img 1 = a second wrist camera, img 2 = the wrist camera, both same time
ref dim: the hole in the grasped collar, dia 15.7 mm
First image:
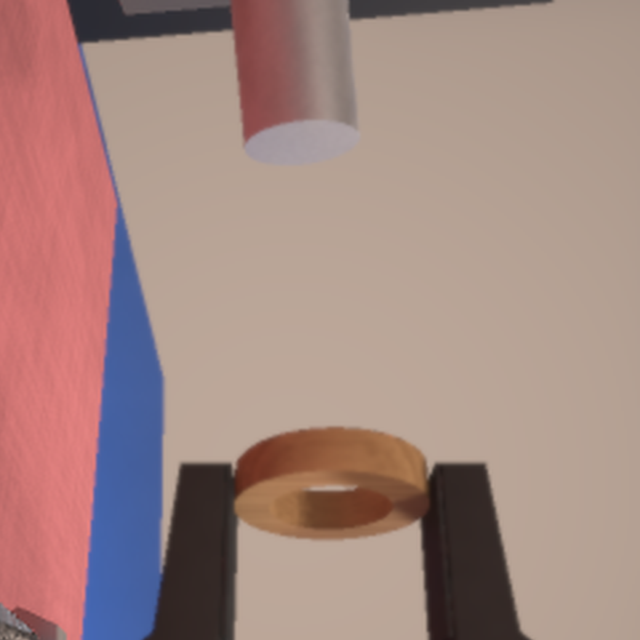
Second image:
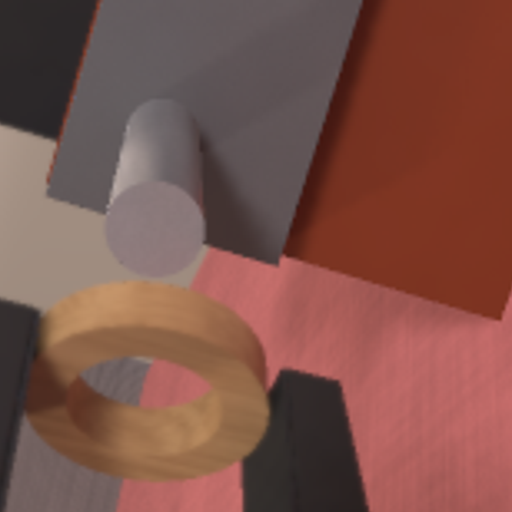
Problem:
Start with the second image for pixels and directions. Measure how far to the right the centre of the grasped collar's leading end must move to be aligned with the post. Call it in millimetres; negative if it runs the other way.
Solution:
-0.3

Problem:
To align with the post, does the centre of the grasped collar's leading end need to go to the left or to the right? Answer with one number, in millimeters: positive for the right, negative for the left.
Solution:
-0.3

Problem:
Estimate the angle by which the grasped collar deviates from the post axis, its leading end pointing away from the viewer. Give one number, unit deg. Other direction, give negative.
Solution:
-26

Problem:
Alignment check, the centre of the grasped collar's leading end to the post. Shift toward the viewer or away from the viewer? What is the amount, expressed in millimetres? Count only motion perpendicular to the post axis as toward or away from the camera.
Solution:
0.7 mm away
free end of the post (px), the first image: (302, 144)
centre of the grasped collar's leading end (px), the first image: (330, 468)
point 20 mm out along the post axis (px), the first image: (316, 303)
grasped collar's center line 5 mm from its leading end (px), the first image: (331, 504)
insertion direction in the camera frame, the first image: [-0.10, -0.99, -0.04]
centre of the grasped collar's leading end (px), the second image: (146, 360)
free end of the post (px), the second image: (154, 229)
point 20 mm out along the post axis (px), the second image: (149, 285)
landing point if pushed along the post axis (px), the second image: (157, 224)
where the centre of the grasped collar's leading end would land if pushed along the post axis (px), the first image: (300, 146)

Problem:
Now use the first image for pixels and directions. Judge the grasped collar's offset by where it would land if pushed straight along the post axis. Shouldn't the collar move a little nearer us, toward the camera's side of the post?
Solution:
Yes

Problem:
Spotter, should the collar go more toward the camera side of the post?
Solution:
Yes
